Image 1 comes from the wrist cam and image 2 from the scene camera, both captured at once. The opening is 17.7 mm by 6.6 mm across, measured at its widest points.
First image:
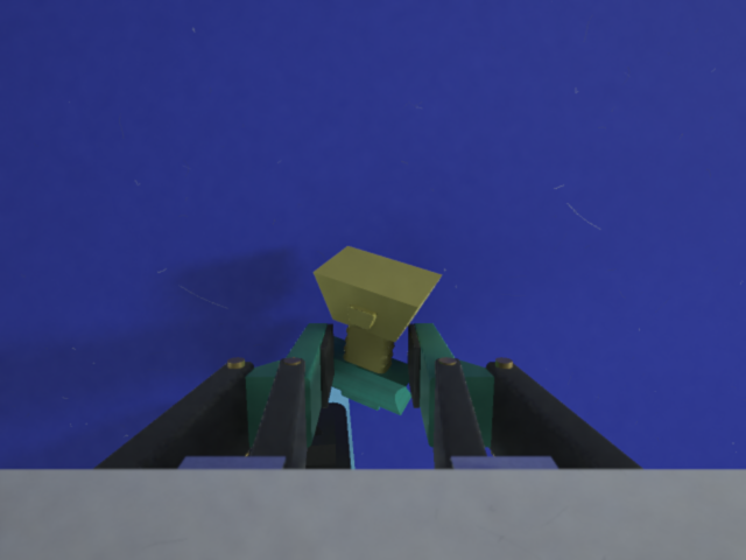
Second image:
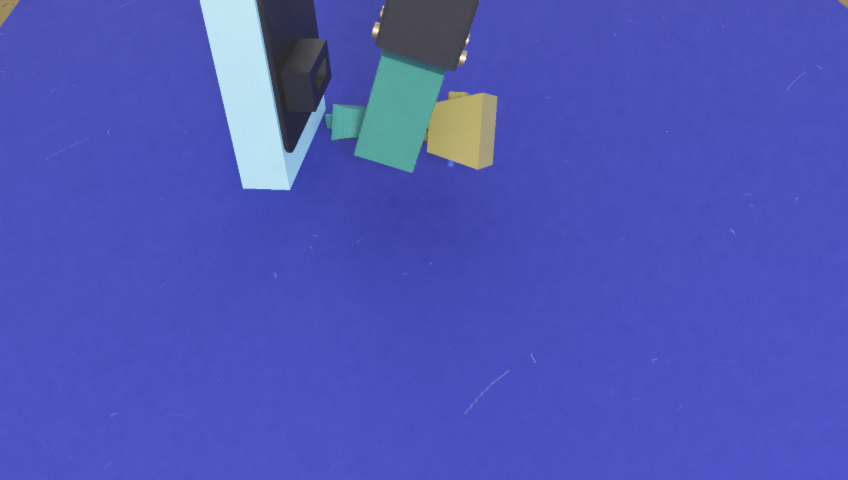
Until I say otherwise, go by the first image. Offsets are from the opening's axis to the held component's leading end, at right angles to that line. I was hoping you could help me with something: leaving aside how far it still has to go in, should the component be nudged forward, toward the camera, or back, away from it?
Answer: forward
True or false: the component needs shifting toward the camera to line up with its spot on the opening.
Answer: True
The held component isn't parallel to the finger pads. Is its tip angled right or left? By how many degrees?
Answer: Left, 7°
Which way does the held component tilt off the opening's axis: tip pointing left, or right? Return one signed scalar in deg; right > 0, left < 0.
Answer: -4
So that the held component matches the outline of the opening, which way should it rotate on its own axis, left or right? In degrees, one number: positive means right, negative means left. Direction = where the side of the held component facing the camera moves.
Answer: 31
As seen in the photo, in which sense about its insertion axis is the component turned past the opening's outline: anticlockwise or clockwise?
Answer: clockwise
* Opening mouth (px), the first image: (299, 429)
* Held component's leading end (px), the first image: (362, 399)
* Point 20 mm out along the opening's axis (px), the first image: (297, 390)
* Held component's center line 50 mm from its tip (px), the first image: (377, 288)
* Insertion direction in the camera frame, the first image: [-0.04, 0.87, 0.50]
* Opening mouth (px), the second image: (321, 74)
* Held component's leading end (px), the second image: (332, 121)
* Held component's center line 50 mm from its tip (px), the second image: (472, 130)
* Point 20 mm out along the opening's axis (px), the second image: (373, 75)
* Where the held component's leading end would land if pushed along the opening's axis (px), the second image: (307, 120)
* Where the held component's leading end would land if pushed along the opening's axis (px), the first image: (361, 415)
